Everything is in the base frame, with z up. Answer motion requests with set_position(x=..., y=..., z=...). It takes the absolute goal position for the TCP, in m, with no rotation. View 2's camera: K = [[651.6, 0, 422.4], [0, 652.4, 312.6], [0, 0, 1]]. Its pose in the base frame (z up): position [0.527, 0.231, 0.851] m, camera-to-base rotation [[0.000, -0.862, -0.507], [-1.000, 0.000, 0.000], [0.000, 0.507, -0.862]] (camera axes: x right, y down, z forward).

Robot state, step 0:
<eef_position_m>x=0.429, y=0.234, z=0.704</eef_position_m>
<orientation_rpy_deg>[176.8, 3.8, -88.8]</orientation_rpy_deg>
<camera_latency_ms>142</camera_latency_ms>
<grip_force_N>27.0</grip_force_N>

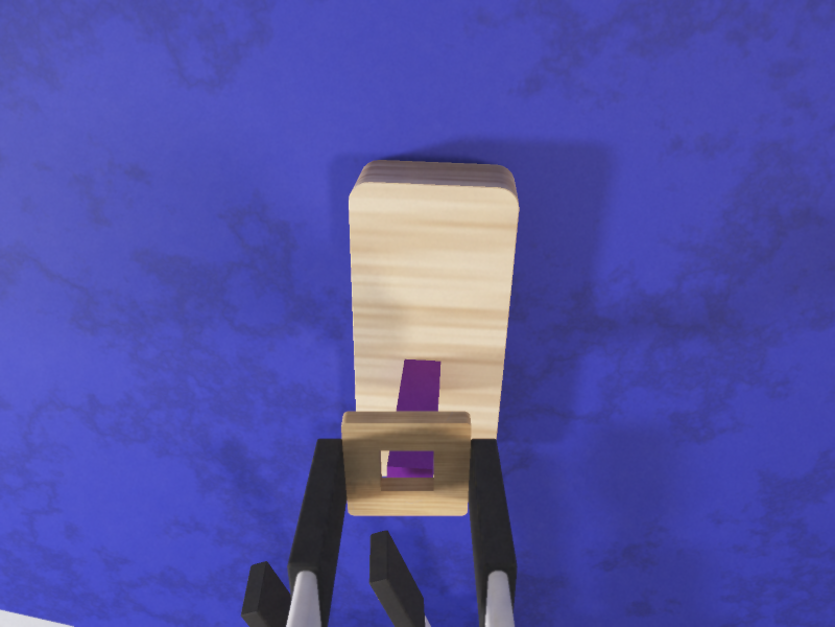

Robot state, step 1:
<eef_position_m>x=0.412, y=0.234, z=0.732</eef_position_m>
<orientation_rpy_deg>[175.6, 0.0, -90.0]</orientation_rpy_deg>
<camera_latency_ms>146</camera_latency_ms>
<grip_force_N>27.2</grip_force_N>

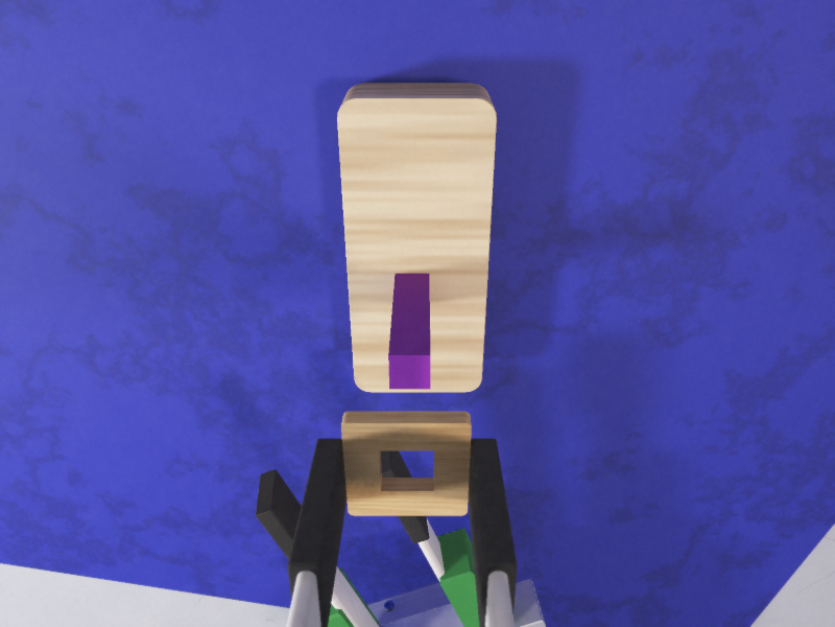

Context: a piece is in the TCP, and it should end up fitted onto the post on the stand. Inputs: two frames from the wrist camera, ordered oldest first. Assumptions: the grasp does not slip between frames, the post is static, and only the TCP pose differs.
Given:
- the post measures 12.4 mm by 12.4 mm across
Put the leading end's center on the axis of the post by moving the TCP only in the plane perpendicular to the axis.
set_position(x=0.412, y=0.234, z=0.732)
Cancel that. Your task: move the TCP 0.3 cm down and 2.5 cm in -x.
set_position(x=0.387, y=0.234, z=0.729)
